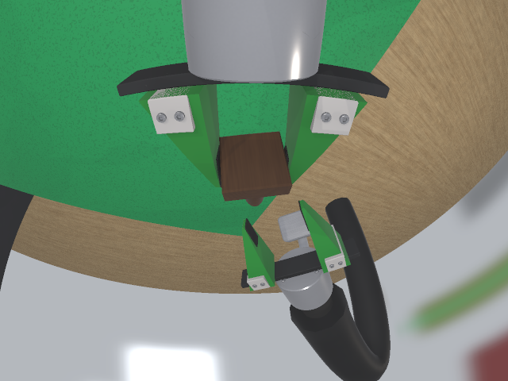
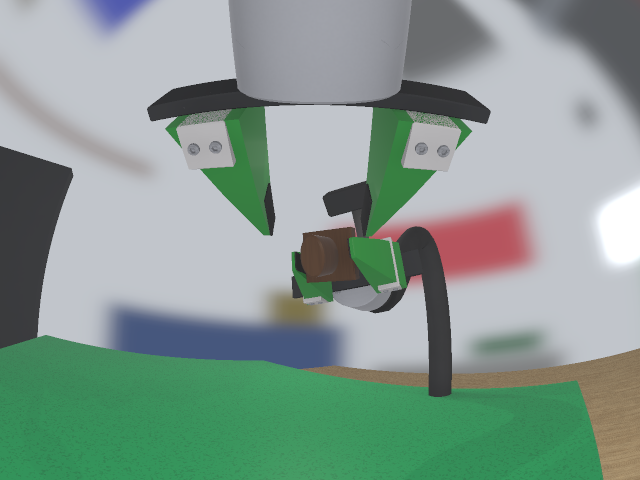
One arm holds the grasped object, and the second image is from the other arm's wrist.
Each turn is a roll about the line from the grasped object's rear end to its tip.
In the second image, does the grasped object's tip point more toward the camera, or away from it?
toward
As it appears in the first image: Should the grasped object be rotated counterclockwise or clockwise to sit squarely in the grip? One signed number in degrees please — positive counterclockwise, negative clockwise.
-7
